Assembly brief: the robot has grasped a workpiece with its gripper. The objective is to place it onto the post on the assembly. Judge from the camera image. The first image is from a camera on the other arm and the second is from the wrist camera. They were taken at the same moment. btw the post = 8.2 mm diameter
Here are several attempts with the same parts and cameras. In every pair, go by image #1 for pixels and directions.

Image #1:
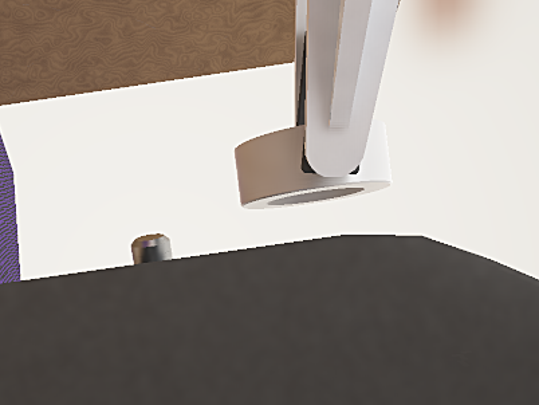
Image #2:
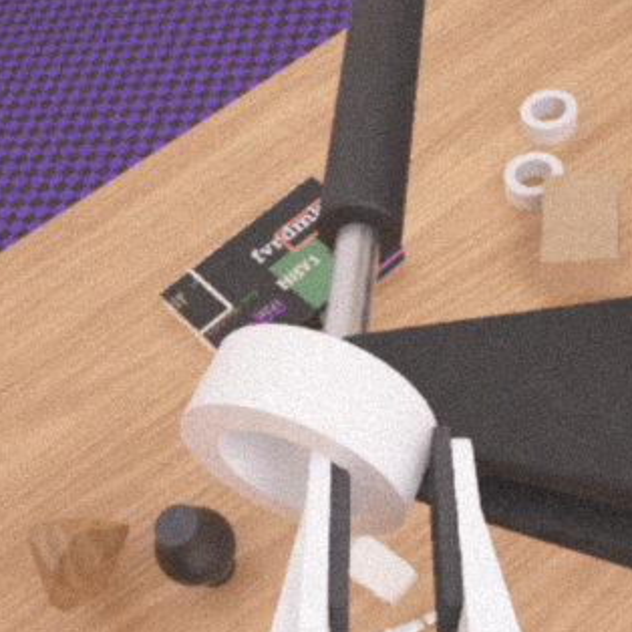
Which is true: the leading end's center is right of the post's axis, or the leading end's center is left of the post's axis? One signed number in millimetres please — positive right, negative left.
33.1
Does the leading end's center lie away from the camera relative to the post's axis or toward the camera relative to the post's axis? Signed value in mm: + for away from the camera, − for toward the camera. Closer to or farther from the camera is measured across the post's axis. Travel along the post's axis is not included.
-2.0

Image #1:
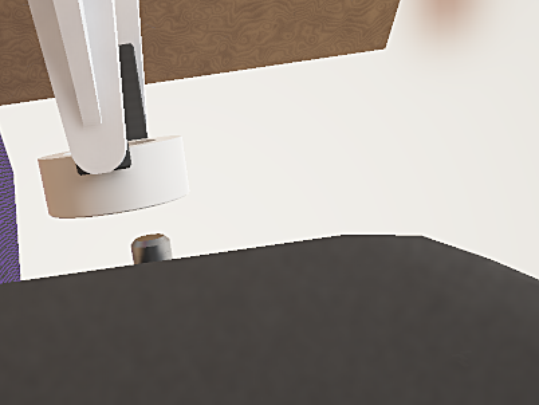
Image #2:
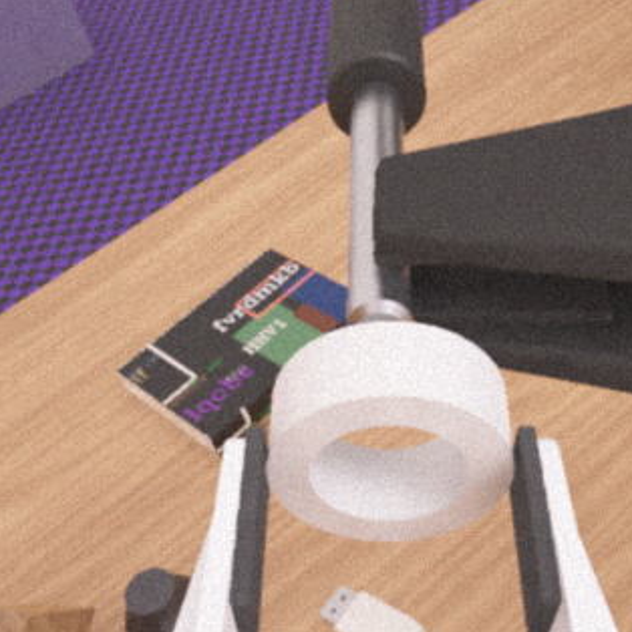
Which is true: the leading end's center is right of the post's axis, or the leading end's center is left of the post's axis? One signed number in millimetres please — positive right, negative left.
-4.8
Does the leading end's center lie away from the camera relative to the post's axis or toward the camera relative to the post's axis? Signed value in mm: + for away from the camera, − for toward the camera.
-0.3

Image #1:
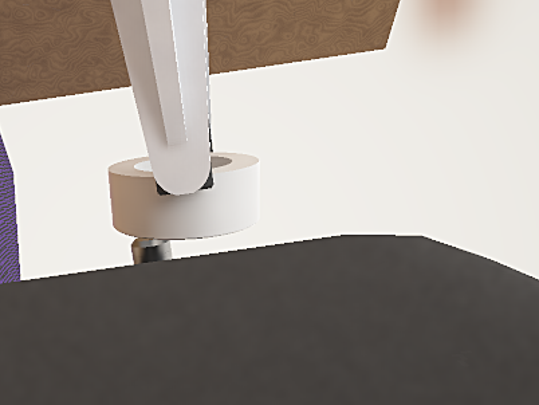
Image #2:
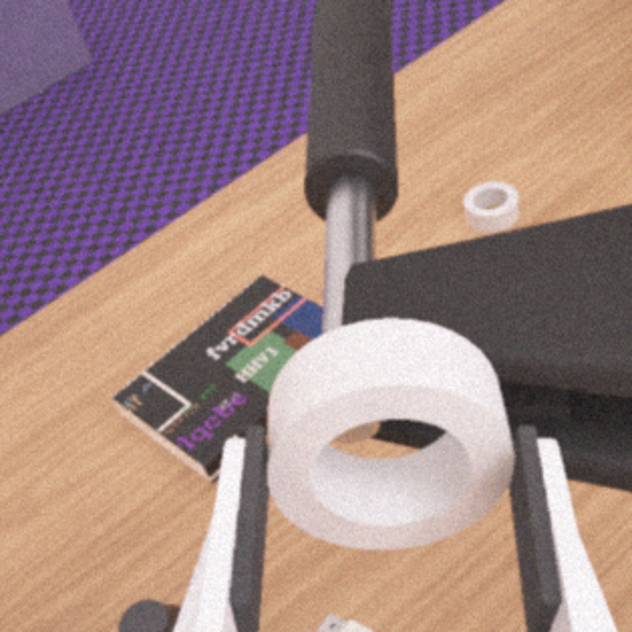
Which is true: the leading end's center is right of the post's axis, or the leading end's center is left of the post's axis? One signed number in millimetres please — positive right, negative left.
7.6
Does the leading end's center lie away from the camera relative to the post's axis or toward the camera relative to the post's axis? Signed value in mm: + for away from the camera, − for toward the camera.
-5.3
